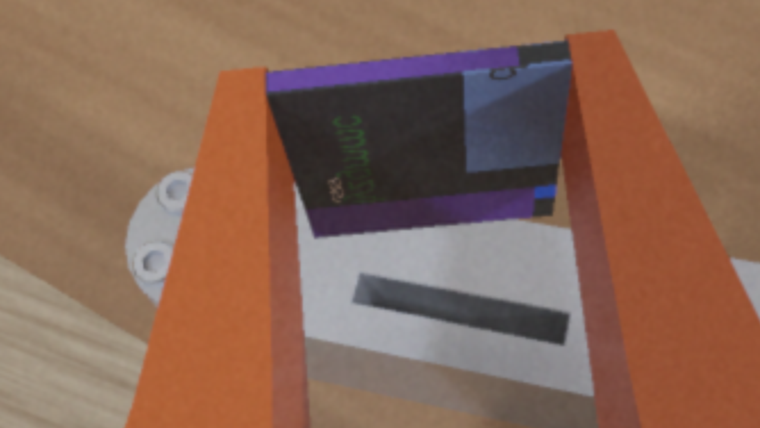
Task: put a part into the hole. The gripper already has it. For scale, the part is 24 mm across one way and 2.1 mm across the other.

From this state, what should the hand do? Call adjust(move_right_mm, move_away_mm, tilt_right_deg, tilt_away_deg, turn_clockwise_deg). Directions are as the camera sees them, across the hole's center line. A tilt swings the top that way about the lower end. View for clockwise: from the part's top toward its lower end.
adjust(1.0, -0.5, -2, 1, 18)
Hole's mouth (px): [458, 307]
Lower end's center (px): [431, 218]
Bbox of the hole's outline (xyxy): [351, 272, 569, 344]
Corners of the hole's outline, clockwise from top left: [359, 272], [569, 313], [563, 344], [351, 301]
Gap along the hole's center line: 27.5 mm
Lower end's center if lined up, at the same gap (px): [442, 220]
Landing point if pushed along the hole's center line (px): [450, 305]
